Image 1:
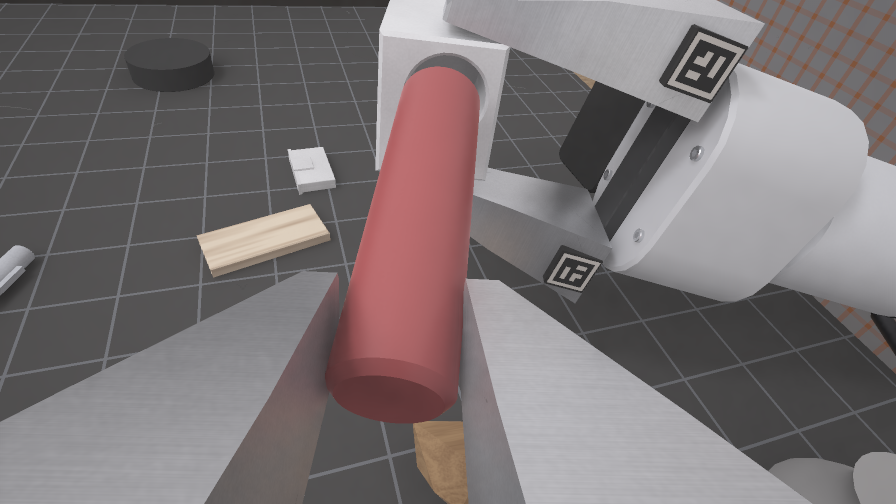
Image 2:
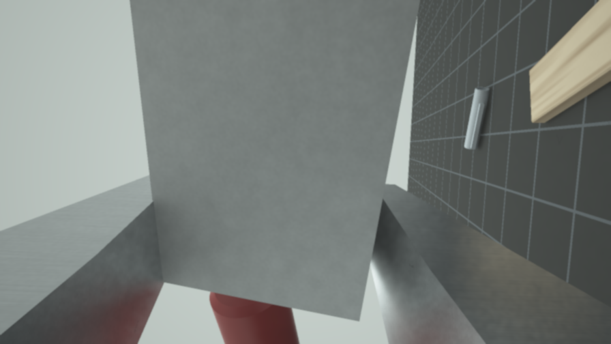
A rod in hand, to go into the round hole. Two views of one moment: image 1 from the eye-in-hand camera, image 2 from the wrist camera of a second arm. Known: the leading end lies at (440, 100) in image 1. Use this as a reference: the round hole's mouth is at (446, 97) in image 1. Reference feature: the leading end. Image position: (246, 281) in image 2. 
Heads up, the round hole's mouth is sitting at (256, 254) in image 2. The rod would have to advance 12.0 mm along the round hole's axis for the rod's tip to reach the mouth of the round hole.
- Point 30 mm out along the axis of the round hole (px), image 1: (447, 138)
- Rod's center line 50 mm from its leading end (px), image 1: (419, 222)
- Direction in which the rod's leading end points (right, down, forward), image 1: [0.09, -0.76, 0.65]
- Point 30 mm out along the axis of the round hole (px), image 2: (254, 333)
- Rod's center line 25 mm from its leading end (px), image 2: (262, 338)
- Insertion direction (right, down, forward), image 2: [0.08, -0.92, -0.39]
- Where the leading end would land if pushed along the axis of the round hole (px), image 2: (246, 248)
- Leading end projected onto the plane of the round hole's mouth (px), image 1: (440, 86)

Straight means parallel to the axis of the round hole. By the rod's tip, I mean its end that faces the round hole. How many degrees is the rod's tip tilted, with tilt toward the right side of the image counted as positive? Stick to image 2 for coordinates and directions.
-13°

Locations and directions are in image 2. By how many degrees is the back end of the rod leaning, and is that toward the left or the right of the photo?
13°, toward the right.

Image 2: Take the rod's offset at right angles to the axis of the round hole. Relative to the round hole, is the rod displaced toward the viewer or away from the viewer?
Away from the viewer

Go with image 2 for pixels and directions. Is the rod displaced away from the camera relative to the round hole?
Yes

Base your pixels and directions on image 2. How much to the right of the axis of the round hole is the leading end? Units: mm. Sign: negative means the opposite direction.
-2.6
